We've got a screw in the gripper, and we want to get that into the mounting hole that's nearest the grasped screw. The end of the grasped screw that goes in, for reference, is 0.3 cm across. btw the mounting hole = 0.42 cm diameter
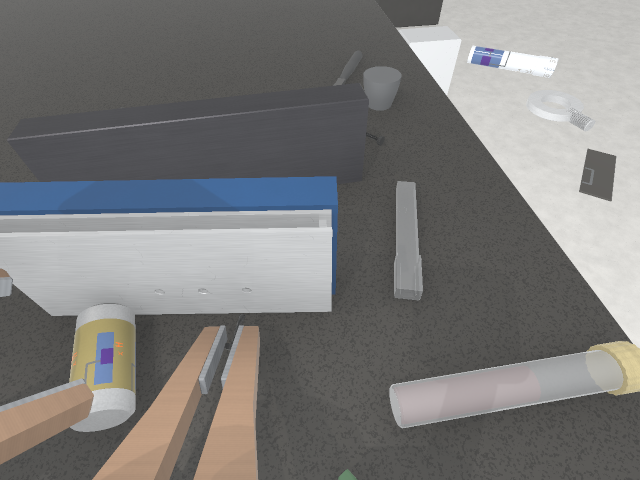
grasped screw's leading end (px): [242, 314]

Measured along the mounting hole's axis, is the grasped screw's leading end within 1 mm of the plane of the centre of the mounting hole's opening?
no
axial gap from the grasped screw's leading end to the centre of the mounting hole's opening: 10.4 mm
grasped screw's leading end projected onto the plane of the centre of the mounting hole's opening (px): [245, 295]
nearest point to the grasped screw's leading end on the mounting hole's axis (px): [243, 310]

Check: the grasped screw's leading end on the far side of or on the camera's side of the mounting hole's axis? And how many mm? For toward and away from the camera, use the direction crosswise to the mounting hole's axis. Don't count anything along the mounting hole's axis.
far side, 4.1 mm

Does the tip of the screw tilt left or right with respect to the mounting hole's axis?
right

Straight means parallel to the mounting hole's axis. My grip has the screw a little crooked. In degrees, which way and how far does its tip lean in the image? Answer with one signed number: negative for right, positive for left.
-9°

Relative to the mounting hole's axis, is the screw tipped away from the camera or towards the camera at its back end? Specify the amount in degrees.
Can't tell exactly from this view: somewhere between 1 degree away and 43 degrees away. I'd look again from closer, or from another side.
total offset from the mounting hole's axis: 4.1 mm
